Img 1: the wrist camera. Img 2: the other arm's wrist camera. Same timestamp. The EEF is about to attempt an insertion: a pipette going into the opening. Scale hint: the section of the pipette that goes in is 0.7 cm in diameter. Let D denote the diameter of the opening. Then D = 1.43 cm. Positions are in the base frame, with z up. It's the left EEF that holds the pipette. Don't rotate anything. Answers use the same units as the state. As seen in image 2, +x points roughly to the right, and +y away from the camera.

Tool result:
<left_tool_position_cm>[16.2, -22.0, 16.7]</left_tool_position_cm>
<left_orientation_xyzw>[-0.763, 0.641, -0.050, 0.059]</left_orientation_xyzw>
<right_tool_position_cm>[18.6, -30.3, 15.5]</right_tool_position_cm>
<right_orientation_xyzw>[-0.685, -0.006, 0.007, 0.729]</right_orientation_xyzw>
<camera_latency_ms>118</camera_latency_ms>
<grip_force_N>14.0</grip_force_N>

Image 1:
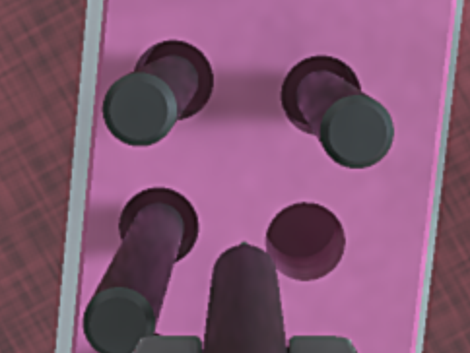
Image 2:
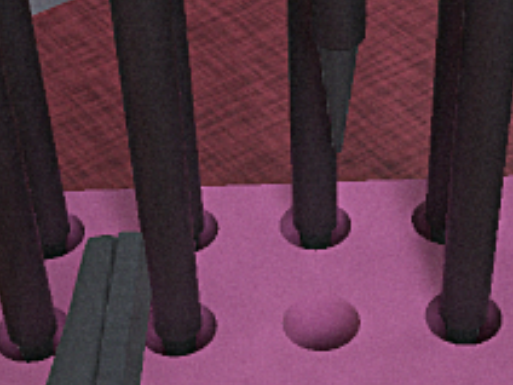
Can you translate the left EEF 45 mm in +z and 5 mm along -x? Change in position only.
[-0.5, 0.0, 4.5]
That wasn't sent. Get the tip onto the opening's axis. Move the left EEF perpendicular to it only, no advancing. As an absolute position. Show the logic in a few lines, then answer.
Now at [16.2, -22.0, 16.7]
Move by [-0.3, -1.1, 0.0]
x: 16.2 - 0.3 = 15.9
y: -22.0 - 1.1 = -23.1
z: 16.7 + 0.0 = 16.7
Answer: [15.9, -23.1, 16.7]
